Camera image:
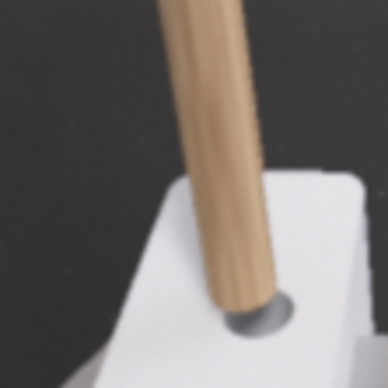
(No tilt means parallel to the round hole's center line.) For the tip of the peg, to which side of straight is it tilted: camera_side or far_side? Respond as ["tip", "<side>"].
["tip", "camera_side"]

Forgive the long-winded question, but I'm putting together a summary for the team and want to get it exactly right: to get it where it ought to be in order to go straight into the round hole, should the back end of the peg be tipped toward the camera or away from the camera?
Toward

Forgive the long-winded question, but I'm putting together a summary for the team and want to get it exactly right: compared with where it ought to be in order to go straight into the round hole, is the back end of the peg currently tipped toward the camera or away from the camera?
Away

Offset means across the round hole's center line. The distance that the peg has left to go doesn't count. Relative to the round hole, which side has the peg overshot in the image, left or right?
Left

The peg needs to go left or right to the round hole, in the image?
Right

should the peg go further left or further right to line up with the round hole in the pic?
further right

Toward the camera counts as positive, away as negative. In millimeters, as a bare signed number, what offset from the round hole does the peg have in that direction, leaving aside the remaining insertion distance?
-1.8

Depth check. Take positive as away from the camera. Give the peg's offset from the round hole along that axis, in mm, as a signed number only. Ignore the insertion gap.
+1.8
